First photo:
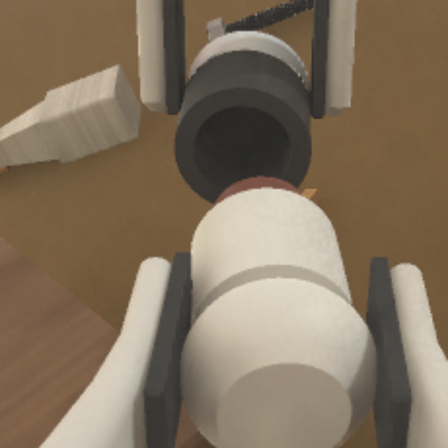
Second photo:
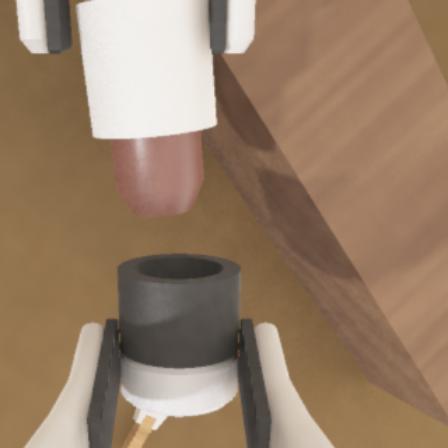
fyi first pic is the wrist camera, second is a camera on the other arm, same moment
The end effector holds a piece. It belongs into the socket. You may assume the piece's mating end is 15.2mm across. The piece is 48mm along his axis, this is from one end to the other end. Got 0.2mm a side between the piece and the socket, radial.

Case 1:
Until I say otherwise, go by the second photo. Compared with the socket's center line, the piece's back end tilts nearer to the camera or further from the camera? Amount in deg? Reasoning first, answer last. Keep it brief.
If it were straight, the piece would be seen about 81° from end-on
It's seen about 78° from end-on
Its back end leans 81 - 78 = 3° nearer to the camera, so its tip points further from the camera
=> Nearer, 3°

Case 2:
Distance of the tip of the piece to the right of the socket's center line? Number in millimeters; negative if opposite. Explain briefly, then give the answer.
Tip at (162, 210), socket at (179, 267)
Gap along the axis ≈ 9.2 mm
Pushed straight in, it lands at (163, 261)
Its miss has a component of 15.9 px to the left
Scale that way ≈ 5.65 px/mm
Offset = 15.9 / 5.65 = 2.8 mm
=> -2.8

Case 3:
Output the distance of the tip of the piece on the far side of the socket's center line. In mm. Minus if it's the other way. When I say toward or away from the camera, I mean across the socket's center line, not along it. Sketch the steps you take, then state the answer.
The second photo: tip at (162, 210), socket at (179, 267)
The first photo: tip at (259, 207), socket at (242, 152)
Let g be the gap along the axis, d the offset away from the second photo's camera, and s the offset to the right in the second photo
s ≈ -2.8 mm
In the second photo it looks 10.0 mm out along the axis: 0.97 g + 0.24 d = 10.0
In the first photo it looks 8.0 mm out along the axis: 0.47 g + 0.88 d + 0.09 s = 8.0
Solving: g = 9.2 mm, d = 4.5 mm
=> 4.5

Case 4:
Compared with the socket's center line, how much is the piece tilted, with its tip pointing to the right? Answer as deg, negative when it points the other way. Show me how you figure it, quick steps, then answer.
Tip at (162, 210)
30 mm back along its center line: (143, 21)
If it were straight, that would be at (161, 20)
The difference has a component of 17.1 px to the left
At about 6.3 px/mm, that's 17.1 / 6.3 = 2.7 mm
Its back end leans asin(2.7 / 30) = 5° that way, so its tip points to the right
=> 5
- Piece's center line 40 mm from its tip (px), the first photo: (278, 369)
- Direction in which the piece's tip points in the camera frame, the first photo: [-0.08, -0.57, 0.82]
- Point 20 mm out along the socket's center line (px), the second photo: (179, 148)
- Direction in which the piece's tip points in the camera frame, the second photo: [0.09, 0.91, 0.40]
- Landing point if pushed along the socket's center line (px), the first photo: (260, 177)

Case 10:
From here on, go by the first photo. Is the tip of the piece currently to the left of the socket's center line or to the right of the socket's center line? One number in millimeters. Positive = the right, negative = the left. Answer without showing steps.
3.2
